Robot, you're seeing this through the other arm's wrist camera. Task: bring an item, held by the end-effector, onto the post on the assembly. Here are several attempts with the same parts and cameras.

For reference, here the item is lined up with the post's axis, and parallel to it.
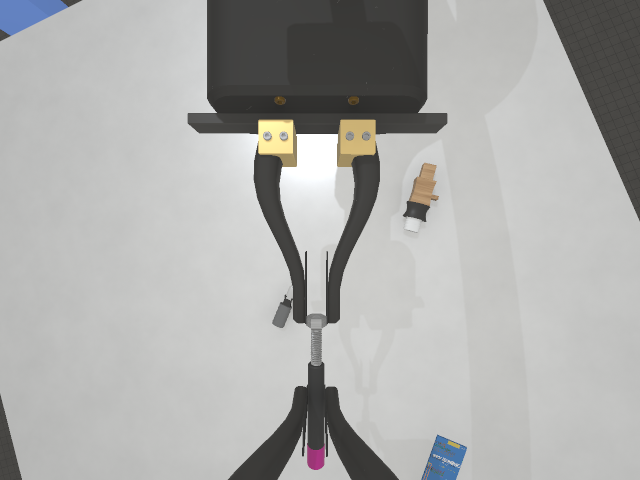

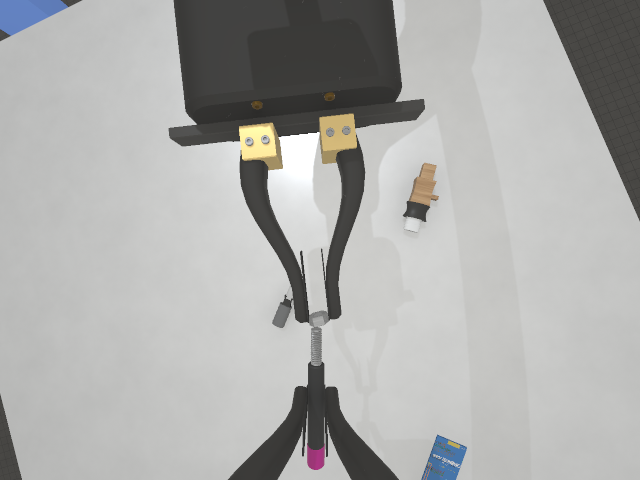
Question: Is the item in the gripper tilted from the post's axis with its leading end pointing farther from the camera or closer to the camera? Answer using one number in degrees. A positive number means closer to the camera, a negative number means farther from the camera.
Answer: 0
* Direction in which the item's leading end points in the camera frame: [0.26, 0.97, 0.00]

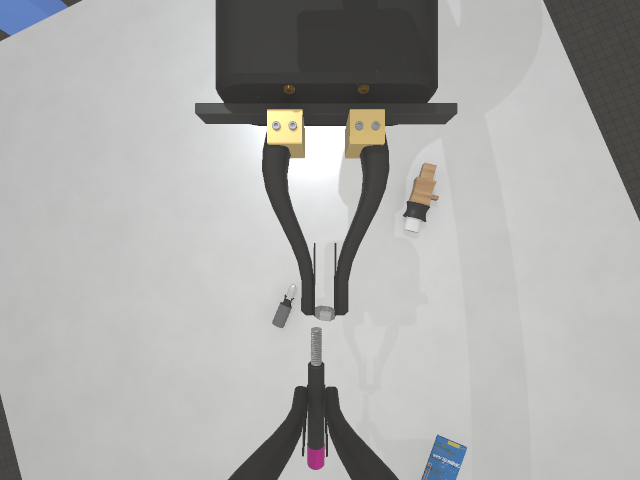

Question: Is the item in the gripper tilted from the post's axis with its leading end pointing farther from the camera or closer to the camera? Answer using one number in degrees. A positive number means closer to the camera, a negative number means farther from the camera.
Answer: 0
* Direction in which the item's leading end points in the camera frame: [-0.13, 0.99, 0.00]

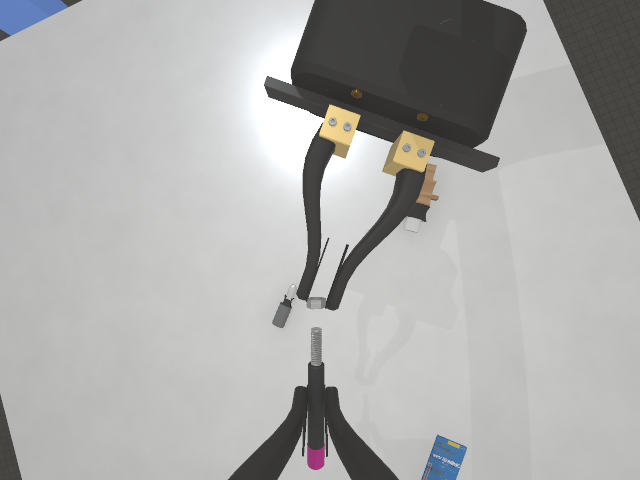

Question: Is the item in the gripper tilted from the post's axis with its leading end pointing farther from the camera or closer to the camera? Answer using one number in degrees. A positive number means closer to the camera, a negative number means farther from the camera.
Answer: 3
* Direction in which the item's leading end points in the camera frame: [0.02, 1.00, -0.05]

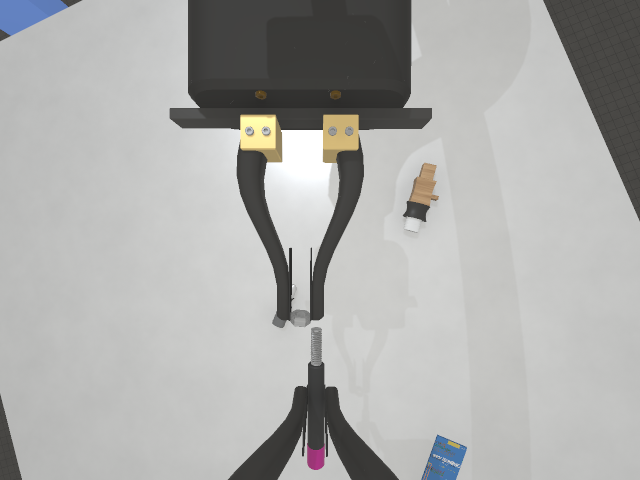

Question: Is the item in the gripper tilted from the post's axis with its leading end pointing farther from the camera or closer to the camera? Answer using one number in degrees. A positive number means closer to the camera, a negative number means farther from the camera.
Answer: -8
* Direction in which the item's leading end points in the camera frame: [-0.09, 0.99, 0.14]

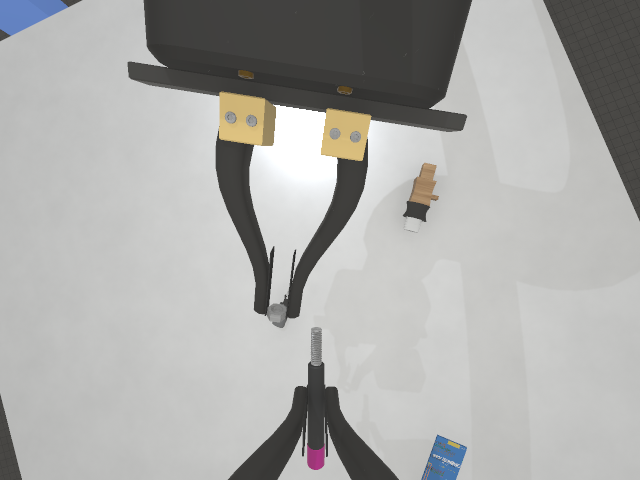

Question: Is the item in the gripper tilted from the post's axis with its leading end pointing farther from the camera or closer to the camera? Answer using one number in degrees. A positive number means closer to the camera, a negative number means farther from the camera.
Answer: -20
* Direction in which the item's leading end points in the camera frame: [-0.14, 0.93, 0.34]

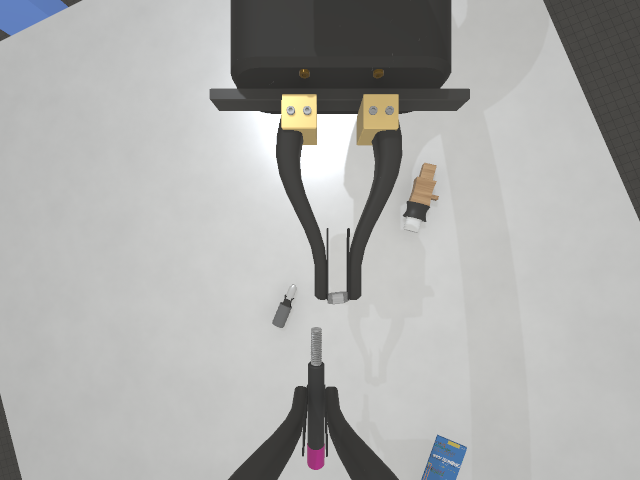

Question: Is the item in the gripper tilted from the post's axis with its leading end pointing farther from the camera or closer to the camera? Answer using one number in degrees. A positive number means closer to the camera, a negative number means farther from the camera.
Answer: 6
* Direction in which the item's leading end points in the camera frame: [0.11, 0.99, -0.11]

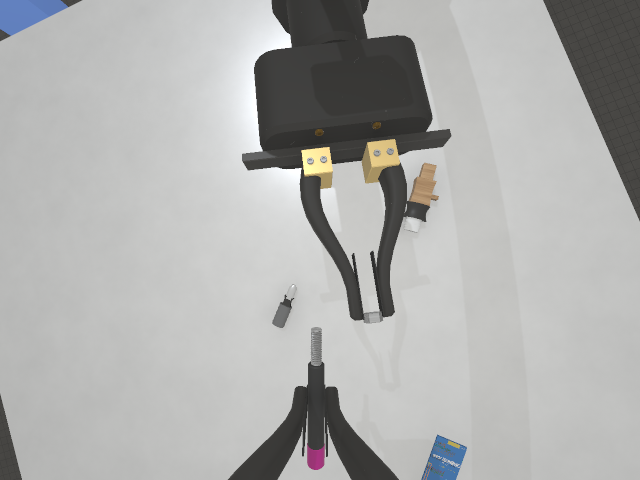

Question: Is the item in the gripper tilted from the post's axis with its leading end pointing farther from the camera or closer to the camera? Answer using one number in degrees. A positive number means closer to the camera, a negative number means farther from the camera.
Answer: 12
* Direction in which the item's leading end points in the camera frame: [0.12, 0.97, -0.22]
